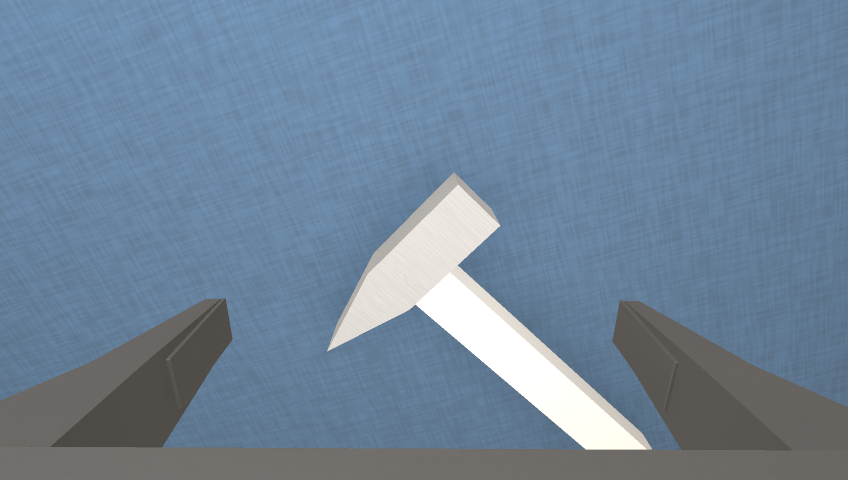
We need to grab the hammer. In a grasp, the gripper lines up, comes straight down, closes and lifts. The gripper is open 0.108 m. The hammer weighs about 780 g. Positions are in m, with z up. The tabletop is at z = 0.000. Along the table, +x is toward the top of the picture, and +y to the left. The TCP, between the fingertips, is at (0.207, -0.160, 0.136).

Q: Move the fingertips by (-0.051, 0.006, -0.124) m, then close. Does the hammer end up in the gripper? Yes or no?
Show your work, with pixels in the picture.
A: Open fingertips: (321, 285) and (505, 286)
Their height above the table: 0.013 m
Way in: clear.
The fingers overlap it by 0.018 m from their tips.
They meet a corner or a slope.
That's too steep for friction to hold.
Answer: No
